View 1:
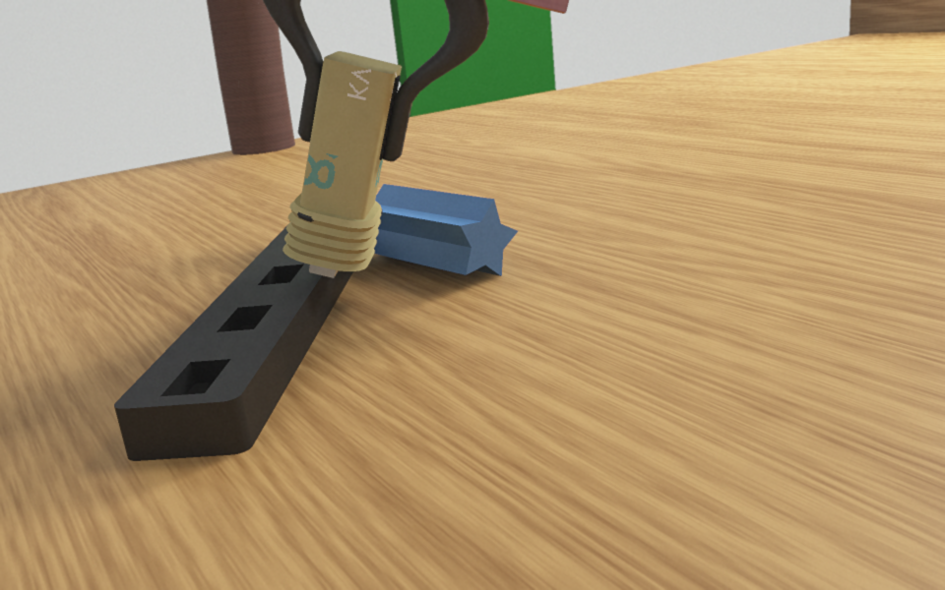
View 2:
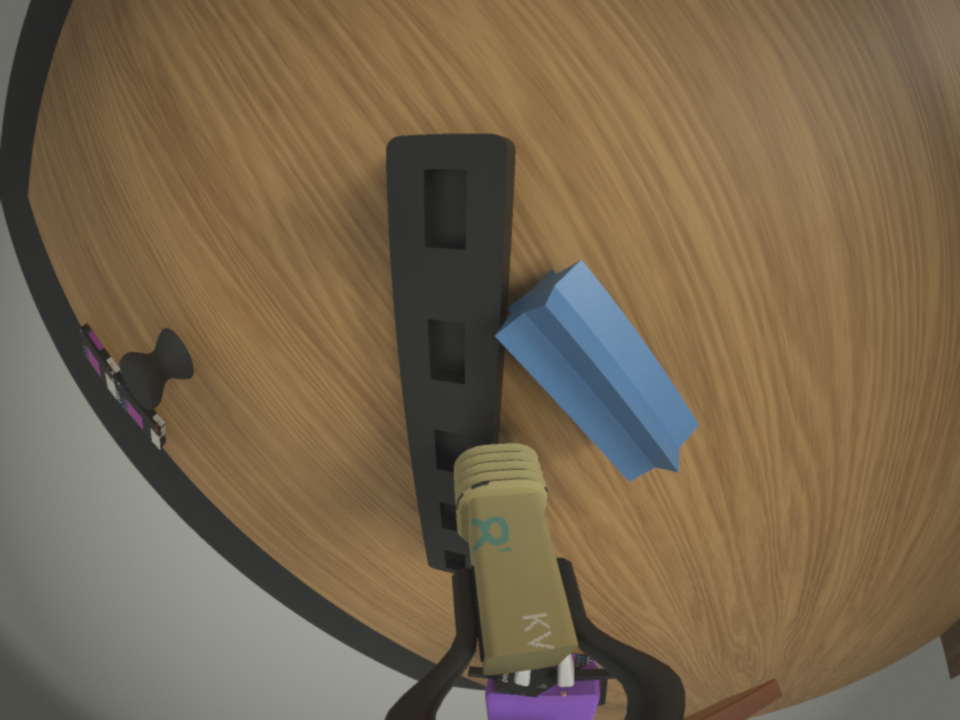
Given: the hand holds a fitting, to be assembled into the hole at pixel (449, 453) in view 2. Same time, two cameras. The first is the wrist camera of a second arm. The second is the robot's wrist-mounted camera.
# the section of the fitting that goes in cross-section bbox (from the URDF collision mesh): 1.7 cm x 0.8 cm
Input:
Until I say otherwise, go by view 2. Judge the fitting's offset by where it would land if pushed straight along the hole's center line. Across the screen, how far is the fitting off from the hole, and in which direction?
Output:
15.2 mm to the right

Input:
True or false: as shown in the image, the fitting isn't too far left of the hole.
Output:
True

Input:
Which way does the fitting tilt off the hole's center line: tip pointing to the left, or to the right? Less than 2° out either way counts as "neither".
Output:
Left

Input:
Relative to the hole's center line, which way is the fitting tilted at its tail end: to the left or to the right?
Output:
Right
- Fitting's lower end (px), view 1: (327, 267)
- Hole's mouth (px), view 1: (281, 274)
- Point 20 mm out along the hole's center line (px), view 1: (270, 213)
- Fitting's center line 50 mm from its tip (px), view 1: (355, 111)
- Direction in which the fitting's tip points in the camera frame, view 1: [-0.22, 0.91, 0.35]
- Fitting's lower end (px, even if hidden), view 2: (493, 466)
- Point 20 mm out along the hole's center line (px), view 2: (431, 497)
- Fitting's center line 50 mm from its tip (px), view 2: (518, 609)
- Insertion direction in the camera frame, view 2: [0.23, -0.50, 0.83]
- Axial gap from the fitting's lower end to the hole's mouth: 0.15 cm
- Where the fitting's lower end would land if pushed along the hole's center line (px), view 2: (494, 463)
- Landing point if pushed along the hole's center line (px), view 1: (327, 271)
